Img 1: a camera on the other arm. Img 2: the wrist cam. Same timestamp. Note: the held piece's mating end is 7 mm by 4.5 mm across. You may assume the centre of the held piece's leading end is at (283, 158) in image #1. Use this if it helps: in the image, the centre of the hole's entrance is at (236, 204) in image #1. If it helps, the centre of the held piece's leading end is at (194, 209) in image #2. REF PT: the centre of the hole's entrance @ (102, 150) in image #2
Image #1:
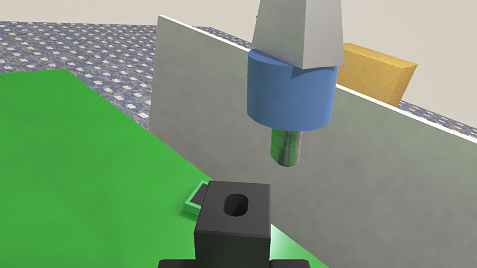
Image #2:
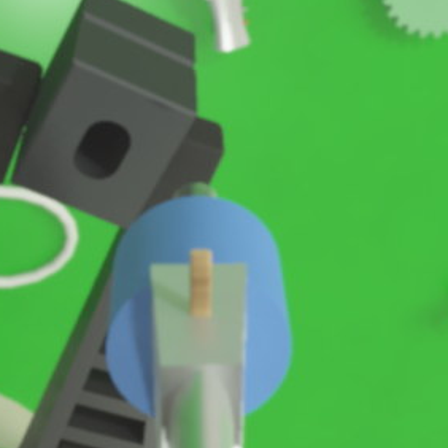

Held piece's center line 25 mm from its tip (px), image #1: (294, 34)
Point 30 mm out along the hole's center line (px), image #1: (236, 67)
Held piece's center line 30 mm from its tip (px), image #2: (201, 427)
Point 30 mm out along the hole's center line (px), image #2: (79, 329)
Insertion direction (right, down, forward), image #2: [-0.06, -0.46, 0.89]
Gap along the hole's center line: 10 mm
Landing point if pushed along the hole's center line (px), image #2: (193, 159)
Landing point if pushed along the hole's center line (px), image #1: (280, 197)

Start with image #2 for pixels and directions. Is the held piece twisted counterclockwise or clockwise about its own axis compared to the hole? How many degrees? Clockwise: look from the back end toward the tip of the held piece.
Counterclockwise, 27°

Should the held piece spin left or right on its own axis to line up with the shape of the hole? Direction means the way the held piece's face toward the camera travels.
Right

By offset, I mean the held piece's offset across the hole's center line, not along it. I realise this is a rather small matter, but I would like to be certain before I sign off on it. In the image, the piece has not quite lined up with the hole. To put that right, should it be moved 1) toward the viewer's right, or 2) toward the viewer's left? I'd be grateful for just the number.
2

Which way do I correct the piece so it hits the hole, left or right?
left

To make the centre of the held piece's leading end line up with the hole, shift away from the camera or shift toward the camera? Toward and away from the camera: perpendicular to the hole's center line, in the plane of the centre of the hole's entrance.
Toward

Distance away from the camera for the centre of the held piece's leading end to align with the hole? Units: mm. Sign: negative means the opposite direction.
-1

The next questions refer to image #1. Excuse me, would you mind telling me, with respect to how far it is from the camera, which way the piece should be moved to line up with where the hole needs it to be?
Nearer the camera
